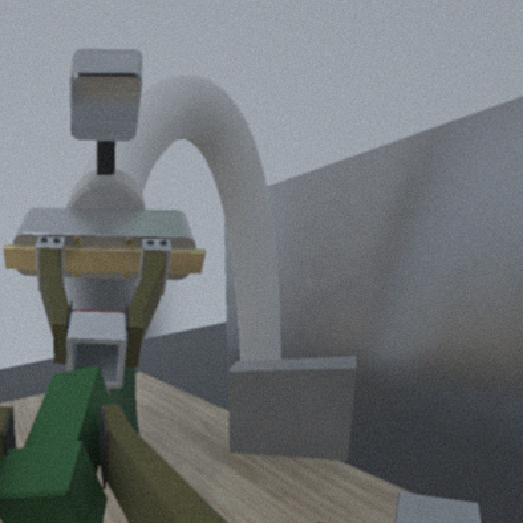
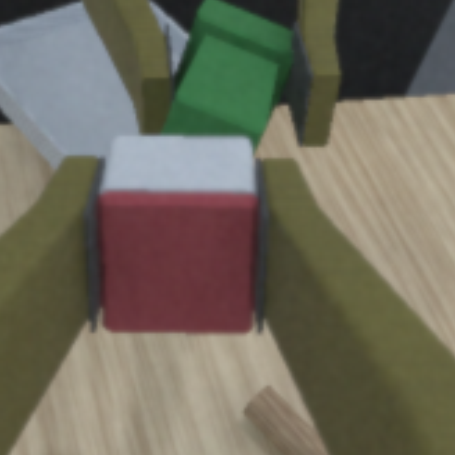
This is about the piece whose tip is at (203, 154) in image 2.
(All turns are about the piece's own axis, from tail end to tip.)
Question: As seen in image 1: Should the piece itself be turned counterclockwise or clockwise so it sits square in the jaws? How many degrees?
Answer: Clockwise, 20 deg
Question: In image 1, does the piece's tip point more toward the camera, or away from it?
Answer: Away
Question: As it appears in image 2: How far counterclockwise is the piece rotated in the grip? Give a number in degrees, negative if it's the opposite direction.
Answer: -20
